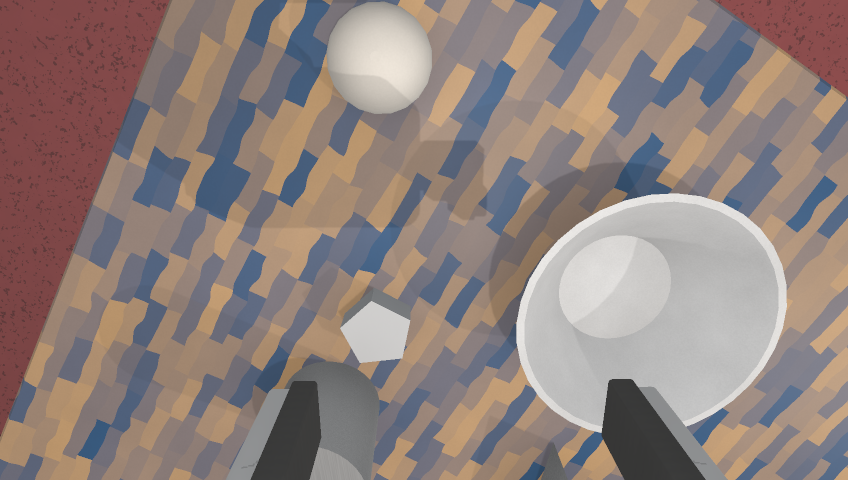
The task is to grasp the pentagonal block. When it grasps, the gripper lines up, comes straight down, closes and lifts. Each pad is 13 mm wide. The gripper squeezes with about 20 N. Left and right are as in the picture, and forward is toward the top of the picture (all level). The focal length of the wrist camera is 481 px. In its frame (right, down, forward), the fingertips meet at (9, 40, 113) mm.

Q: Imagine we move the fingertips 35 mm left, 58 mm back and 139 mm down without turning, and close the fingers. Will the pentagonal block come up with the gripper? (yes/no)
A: yes

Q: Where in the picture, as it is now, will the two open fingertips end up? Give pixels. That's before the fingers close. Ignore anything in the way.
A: (313, 338) and (435, 337)

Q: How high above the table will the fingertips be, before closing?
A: 3 mm
